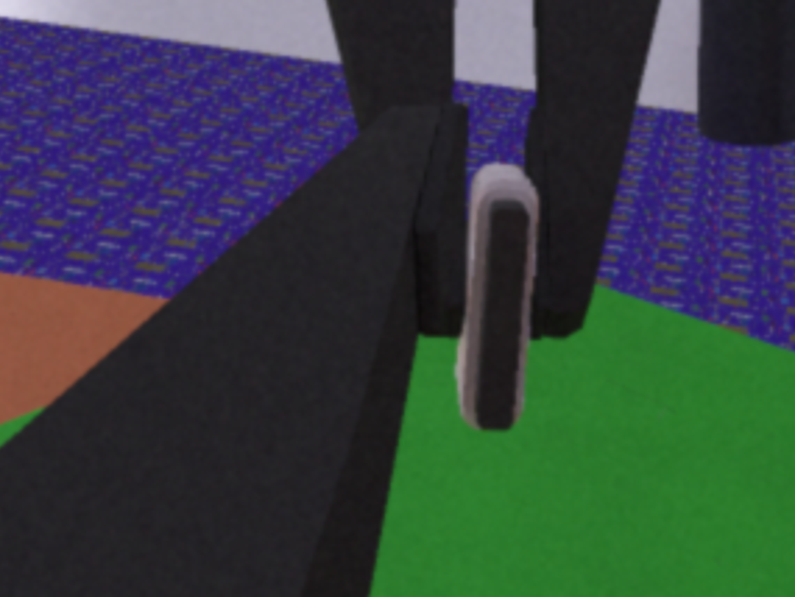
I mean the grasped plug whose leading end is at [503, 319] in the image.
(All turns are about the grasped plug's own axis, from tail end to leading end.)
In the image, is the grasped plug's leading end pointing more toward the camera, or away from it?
toward

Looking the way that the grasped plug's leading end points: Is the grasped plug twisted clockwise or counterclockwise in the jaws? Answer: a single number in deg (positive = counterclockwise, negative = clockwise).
+2

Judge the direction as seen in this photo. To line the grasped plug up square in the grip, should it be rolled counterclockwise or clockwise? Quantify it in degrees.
2 degrees counterclockwise

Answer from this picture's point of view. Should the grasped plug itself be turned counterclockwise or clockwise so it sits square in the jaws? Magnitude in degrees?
2 degrees counterclockwise
